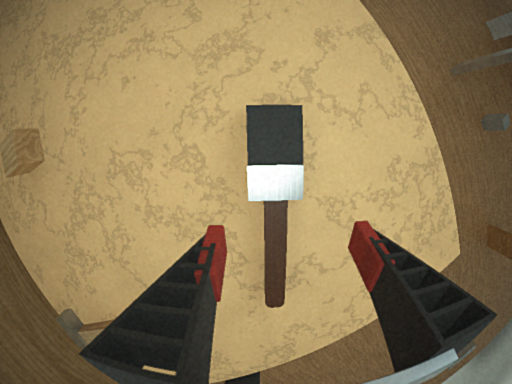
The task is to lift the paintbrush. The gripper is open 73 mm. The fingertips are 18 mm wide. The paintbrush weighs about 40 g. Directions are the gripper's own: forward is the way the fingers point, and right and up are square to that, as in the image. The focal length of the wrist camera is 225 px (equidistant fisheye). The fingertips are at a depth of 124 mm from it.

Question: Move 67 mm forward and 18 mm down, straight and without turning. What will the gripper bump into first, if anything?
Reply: The table

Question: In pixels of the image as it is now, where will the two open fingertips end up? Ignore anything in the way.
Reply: (236, 206) and (320, 204)

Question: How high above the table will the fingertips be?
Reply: -9 mm
